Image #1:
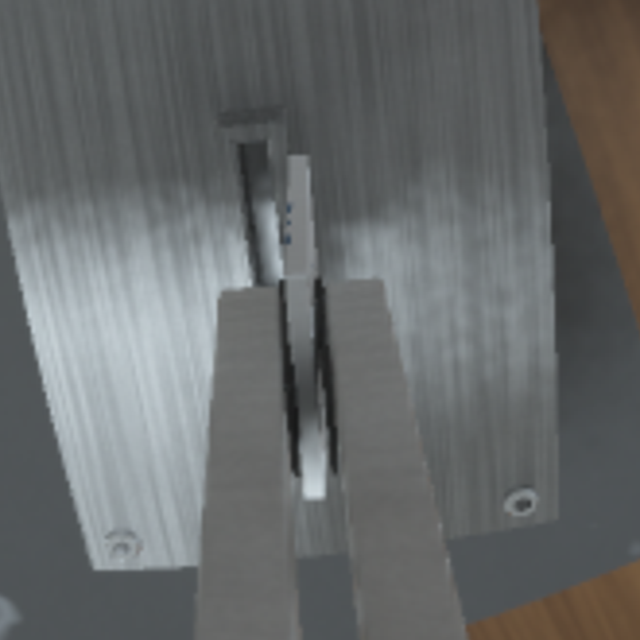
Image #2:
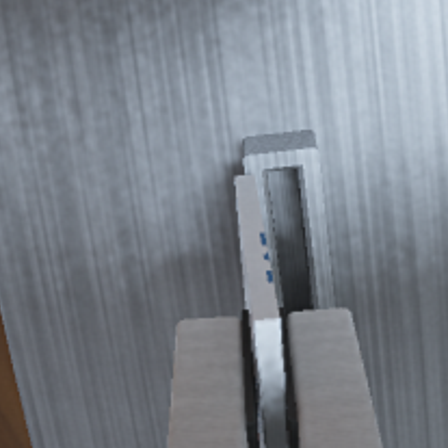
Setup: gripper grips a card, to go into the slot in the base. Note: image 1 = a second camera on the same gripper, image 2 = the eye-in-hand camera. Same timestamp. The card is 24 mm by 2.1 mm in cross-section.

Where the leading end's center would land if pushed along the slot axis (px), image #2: (252, 273)
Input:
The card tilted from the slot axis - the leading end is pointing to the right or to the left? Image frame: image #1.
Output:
Right
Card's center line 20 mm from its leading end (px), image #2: (266, 368)
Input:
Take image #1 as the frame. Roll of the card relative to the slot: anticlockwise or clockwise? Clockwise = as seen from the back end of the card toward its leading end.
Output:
Clockwise
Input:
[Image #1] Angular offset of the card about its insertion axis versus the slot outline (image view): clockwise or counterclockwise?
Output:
clockwise
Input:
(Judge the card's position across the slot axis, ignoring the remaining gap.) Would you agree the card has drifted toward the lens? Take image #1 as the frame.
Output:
No
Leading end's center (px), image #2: (252, 274)
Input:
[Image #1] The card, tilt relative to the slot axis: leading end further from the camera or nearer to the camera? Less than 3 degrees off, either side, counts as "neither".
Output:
neither
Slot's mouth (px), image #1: (265, 245)
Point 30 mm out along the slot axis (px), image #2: (316, 424)
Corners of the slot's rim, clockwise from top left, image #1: (237, 146), (266, 143), (292, 337), (264, 340)
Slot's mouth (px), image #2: (295, 277)
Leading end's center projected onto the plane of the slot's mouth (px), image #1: (306, 249)
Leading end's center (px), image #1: (306, 251)
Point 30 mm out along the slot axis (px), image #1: (266, 380)
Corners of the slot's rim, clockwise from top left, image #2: (267, 173), (298, 170), (321, 371), (292, 375)
